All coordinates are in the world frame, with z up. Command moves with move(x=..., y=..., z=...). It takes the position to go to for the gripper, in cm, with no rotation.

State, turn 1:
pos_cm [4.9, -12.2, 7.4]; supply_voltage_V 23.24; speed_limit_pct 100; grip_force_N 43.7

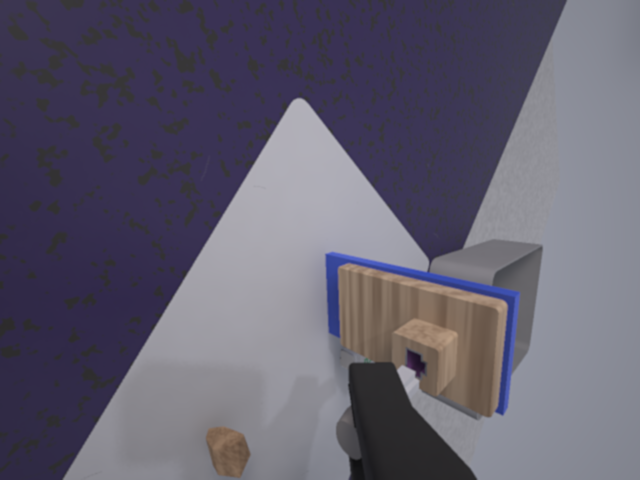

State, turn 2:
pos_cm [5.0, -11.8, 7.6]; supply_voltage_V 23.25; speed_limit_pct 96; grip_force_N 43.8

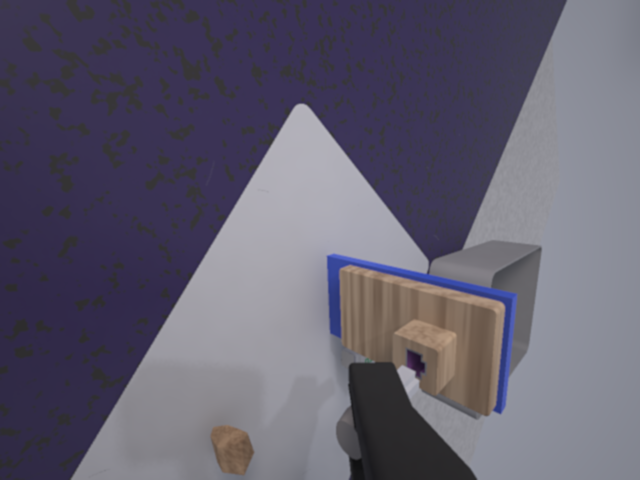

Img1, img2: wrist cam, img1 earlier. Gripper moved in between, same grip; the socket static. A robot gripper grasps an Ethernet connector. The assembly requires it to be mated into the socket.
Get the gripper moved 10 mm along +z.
move(x=5.0, y=-11.8, z=8.6)
